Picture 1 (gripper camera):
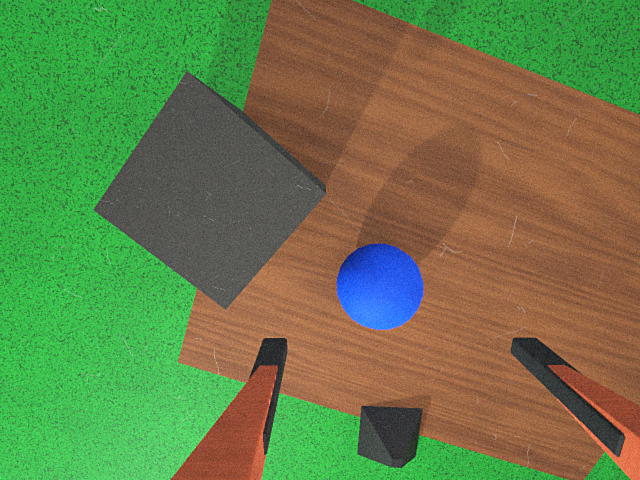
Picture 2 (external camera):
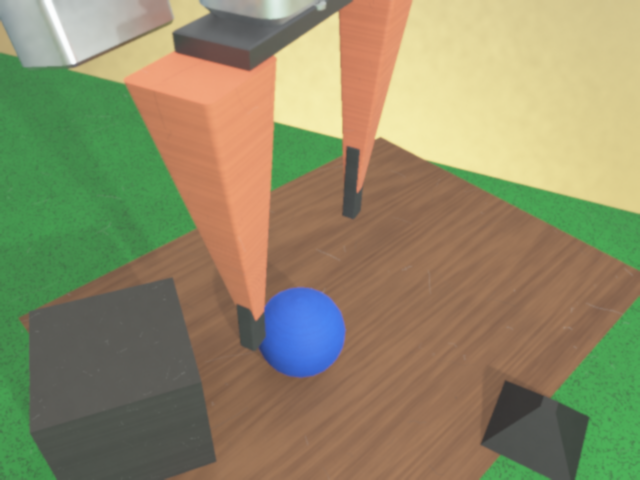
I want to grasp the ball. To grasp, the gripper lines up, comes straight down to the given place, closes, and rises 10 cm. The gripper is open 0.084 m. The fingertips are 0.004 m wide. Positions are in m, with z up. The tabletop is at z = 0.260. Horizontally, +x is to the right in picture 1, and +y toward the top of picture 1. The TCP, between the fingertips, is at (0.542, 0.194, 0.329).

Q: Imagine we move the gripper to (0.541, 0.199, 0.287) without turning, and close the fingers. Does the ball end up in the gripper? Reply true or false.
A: true
